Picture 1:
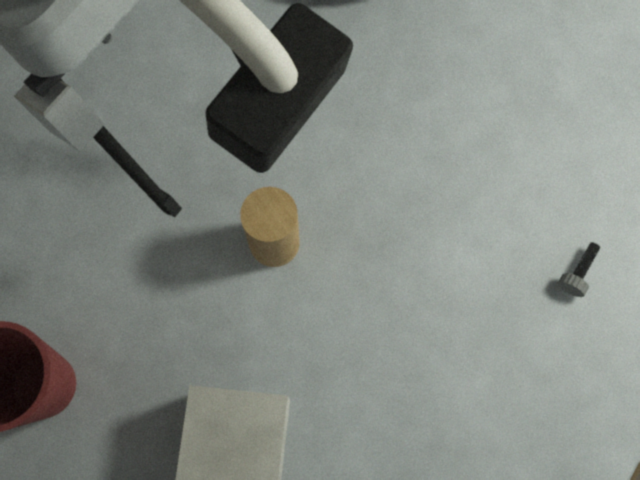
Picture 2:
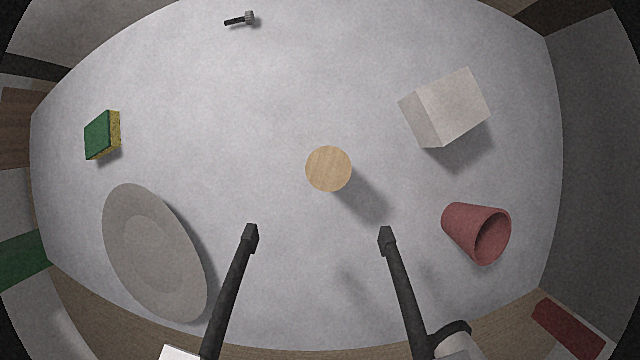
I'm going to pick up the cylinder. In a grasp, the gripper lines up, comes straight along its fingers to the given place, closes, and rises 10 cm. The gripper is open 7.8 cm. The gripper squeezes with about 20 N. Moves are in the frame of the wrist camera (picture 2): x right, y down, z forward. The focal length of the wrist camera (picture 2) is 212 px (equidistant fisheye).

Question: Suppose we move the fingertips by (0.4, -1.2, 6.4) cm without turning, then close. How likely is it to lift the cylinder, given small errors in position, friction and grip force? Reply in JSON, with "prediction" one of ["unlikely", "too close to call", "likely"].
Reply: {"prediction": "unlikely"}

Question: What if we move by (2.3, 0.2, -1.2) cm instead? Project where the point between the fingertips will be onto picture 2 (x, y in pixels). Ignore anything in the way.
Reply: (357, 241)

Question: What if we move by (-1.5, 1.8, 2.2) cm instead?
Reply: (299, 249)

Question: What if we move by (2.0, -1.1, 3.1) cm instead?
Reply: (344, 209)

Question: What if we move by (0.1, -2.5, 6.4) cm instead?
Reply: (320, 190)
